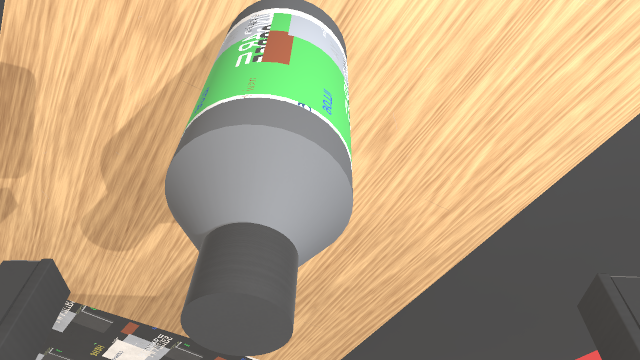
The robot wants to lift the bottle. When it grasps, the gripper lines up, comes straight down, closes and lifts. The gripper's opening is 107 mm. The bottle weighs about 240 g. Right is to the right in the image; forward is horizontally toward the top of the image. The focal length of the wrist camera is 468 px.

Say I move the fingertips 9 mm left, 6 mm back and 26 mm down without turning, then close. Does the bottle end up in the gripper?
No
